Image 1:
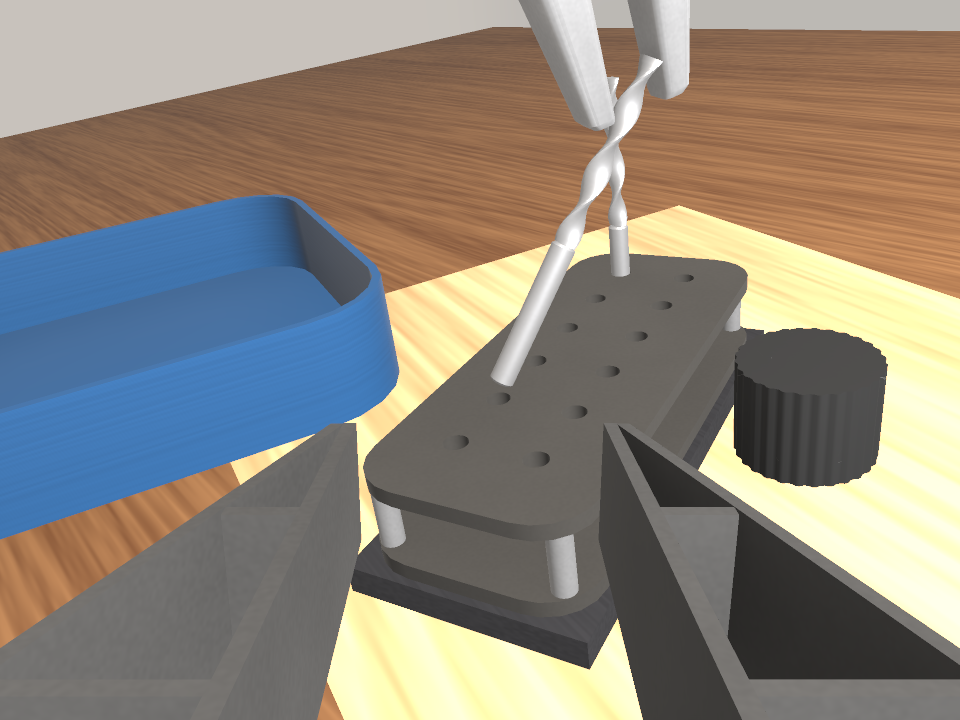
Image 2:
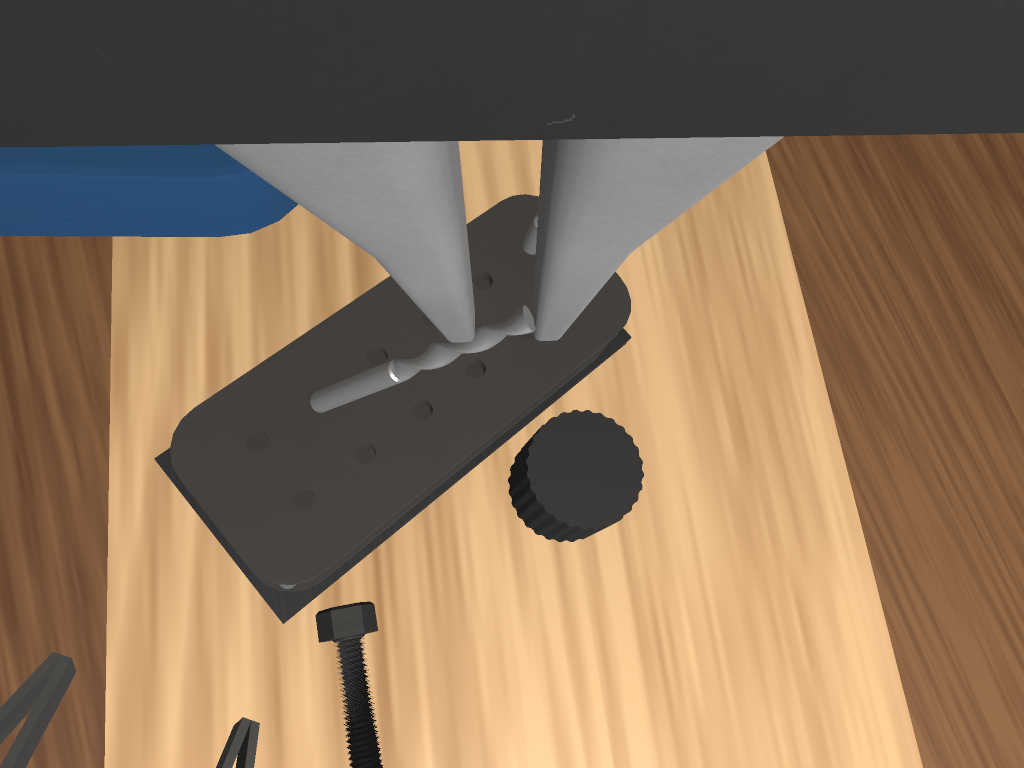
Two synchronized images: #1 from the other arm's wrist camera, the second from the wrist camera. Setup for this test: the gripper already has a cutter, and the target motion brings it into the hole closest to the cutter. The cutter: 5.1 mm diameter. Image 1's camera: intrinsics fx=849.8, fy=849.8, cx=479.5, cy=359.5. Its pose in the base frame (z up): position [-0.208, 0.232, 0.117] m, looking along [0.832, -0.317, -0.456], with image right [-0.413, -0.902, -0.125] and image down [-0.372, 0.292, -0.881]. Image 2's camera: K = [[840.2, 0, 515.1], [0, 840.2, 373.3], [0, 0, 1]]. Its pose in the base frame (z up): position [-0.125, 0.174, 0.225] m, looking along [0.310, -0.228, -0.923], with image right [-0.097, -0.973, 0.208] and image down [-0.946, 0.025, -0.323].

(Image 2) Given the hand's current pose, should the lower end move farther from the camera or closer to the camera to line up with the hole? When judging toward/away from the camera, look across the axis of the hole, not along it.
farther
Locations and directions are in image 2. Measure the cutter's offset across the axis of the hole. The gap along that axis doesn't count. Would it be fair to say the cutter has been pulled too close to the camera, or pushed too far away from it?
pulled
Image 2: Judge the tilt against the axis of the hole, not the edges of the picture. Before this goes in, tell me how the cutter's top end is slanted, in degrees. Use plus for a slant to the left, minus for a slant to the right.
-32.6°
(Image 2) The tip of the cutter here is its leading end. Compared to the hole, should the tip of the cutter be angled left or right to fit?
Right.
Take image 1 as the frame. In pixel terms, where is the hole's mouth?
(498, 398)
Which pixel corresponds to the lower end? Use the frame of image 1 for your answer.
(500, 382)
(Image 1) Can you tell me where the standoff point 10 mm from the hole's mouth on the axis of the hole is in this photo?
(492, 357)
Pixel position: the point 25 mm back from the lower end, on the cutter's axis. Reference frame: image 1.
(551, 272)
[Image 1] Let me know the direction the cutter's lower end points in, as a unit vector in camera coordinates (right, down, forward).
[-0.40, 0.88, 0.25]
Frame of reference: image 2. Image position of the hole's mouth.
(319, 397)
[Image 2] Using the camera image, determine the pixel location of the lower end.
(318, 402)
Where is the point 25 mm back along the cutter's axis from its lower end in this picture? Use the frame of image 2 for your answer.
(382, 376)
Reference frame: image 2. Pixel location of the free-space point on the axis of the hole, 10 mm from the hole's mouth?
(318, 384)
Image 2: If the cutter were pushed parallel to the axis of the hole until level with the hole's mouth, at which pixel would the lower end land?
(318, 409)
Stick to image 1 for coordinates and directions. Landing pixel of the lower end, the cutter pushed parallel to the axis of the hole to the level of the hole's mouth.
(503, 404)
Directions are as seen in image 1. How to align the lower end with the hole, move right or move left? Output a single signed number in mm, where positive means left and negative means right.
0.9
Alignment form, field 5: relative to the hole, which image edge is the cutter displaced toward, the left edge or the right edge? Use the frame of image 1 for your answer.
Right edge
